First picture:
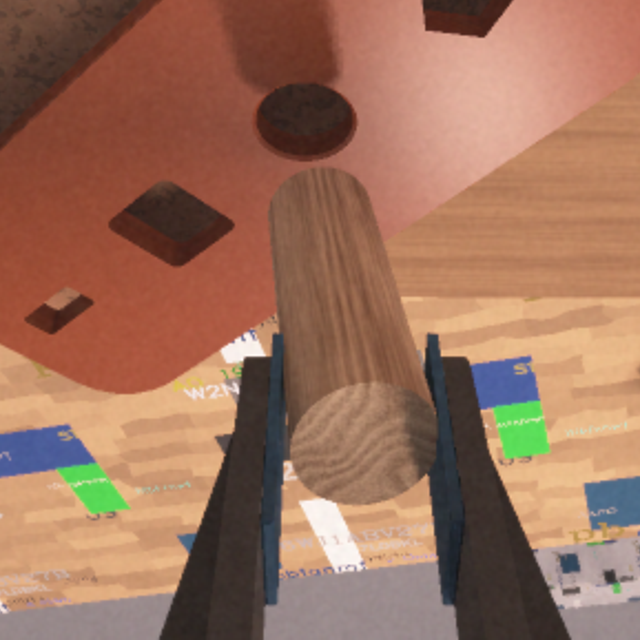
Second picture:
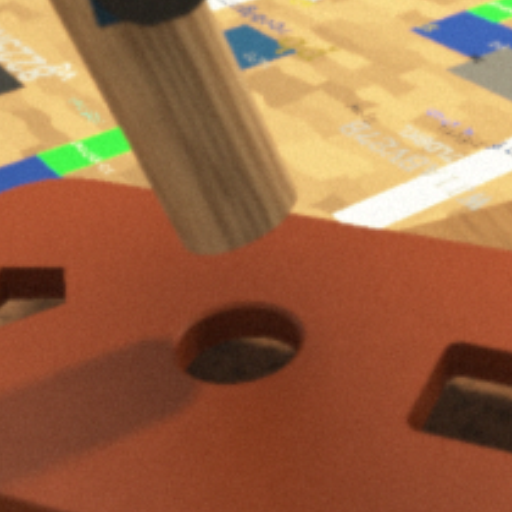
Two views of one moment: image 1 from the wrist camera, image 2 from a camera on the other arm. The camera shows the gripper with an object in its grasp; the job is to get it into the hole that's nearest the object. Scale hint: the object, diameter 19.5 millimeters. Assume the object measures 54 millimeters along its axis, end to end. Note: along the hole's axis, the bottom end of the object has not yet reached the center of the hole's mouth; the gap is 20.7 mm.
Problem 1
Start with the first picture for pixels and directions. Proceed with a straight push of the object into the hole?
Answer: No. Tilt the object's rear end 6° to the left and 16° away from the viewer, pivoting on its tip. Move the object 3.2 mm to the left and 3.6 mm toward the viewer. Then slide it straight in.
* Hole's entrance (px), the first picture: [304, 123]
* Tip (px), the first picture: [320, 213]
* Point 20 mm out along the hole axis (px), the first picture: [302, 196]
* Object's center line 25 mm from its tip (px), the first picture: [337, 298]
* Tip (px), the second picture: [239, 215]
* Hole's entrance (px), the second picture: [238, 340]
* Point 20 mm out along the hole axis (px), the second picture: [223, 235]
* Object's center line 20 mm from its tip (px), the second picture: [183, 106]
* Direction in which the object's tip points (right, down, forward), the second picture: [0.33, 0.81, 0.49]
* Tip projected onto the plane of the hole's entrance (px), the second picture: [253, 323]
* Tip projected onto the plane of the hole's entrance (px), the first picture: [320, 136]
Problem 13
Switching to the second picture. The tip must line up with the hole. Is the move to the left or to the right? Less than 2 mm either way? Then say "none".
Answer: Left
